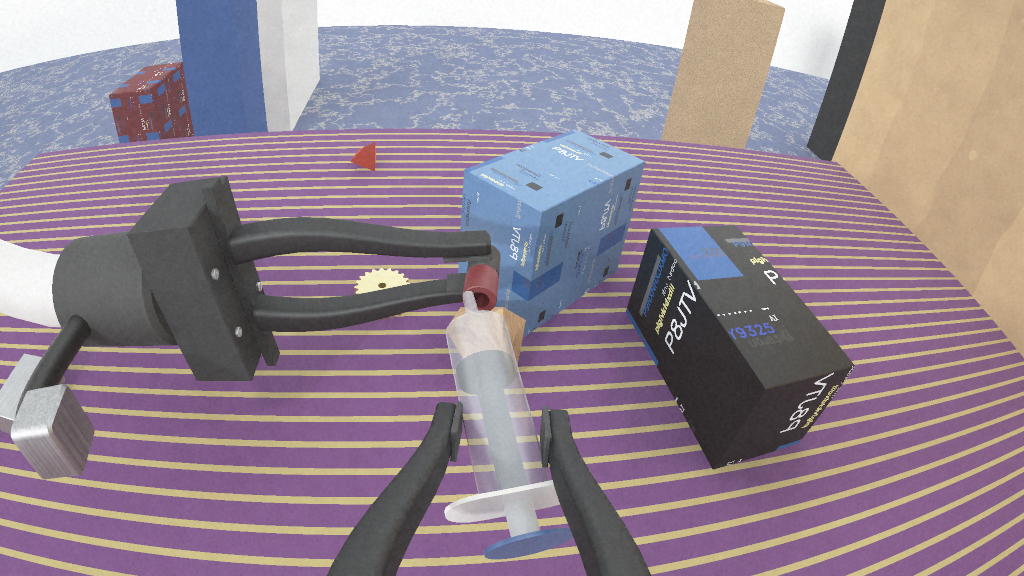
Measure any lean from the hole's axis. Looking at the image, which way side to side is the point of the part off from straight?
Left
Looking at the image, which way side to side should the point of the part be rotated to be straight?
Right
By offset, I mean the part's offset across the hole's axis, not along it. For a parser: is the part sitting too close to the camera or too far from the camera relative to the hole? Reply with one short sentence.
It is too close to the camera.
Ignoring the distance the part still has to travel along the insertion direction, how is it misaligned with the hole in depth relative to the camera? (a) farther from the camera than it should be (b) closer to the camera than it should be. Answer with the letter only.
b
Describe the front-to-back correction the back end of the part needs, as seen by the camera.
Leaning toward the camera
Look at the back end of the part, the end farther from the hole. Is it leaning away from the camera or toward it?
Away
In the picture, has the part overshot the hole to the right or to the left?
It has overshot to the left.
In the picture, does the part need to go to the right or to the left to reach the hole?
It needs to go to the right.
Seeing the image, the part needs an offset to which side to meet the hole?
The right
